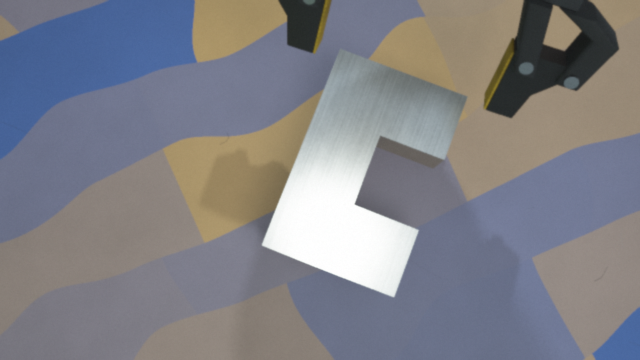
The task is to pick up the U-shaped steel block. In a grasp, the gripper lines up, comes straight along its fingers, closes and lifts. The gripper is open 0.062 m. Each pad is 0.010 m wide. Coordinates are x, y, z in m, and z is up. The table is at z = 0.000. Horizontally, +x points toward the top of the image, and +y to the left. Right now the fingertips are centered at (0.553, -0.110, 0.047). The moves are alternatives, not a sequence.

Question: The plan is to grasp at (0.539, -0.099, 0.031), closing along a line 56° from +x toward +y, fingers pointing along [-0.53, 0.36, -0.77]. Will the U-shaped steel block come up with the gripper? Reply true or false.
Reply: false

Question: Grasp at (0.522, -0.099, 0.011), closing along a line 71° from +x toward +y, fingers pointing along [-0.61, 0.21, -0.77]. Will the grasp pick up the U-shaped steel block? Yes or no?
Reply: Yes

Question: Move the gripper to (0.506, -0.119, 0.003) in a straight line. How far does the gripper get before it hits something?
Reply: About 0.030 m

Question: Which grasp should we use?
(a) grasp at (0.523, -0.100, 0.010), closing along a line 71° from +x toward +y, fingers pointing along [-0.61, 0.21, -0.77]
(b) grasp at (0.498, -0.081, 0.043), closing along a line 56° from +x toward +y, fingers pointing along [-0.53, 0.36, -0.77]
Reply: (a)

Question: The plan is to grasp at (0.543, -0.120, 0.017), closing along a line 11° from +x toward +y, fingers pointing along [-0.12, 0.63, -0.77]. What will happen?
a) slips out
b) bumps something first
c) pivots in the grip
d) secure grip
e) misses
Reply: c
